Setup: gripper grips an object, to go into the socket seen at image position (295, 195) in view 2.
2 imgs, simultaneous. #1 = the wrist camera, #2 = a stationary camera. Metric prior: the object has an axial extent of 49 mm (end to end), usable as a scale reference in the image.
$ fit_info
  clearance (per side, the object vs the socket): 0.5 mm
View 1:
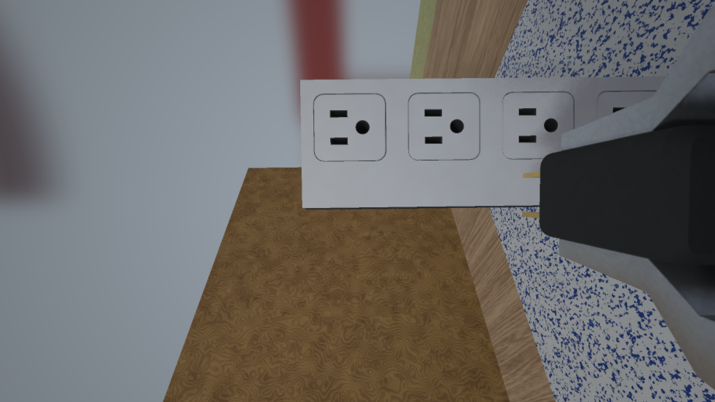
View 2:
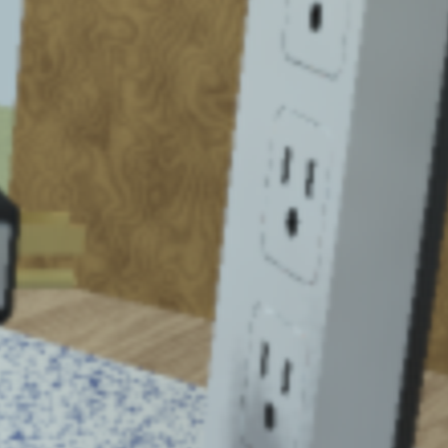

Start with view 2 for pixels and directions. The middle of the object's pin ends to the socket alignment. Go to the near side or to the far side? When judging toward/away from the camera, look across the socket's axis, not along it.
Near side
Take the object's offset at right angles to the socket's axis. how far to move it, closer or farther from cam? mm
closer, 36.4 mm
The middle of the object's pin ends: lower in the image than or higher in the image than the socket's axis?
Lower
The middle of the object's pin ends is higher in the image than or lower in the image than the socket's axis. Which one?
Lower
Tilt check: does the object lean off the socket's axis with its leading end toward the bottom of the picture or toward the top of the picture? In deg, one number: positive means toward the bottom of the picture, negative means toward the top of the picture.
0
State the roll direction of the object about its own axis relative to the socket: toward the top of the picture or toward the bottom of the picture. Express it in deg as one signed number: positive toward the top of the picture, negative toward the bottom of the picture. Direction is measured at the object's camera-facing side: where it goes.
-1
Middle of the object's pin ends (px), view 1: (546, 194)
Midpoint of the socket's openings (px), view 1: (444, 126)
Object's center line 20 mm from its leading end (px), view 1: (599, 195)
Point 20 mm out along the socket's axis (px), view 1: (460, 113)
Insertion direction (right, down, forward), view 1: [-0.01, -0.02, 1.00]
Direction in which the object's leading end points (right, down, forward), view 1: [-0.01, -0.02, 1.00]
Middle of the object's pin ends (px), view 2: (74, 254)
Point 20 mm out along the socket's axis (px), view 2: (208, 194)
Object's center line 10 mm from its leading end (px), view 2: (32, 254)
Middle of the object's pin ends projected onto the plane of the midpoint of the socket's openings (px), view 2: (230, 256)
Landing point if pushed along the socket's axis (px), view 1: (490, 194)
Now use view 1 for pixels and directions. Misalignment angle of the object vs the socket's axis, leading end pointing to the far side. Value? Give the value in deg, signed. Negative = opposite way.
0
